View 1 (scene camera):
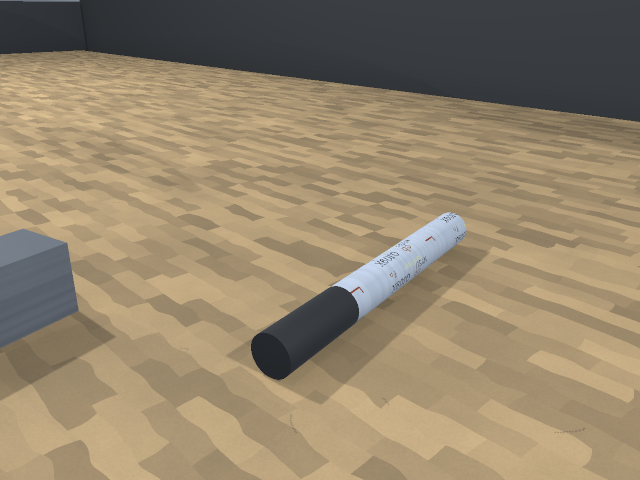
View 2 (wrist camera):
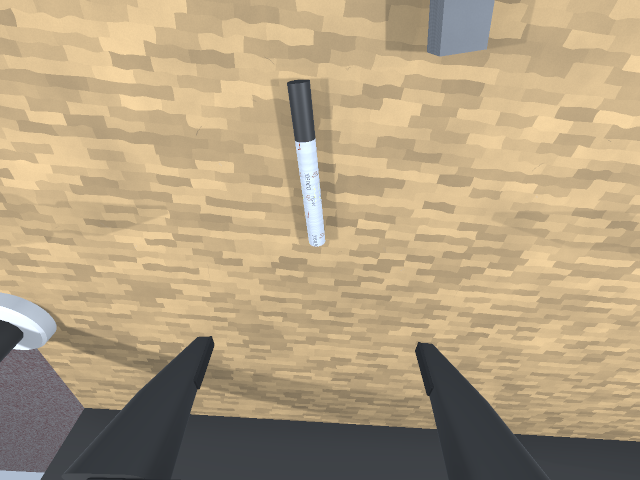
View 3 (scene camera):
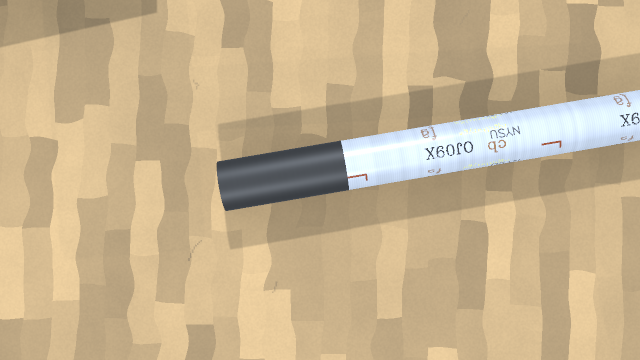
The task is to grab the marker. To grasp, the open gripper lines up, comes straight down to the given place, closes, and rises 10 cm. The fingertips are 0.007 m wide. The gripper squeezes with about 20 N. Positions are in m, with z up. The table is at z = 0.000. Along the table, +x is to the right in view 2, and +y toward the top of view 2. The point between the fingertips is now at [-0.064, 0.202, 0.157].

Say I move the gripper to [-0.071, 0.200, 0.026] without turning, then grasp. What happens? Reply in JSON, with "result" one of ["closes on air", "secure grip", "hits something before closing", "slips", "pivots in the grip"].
{"result": "closes on air"}
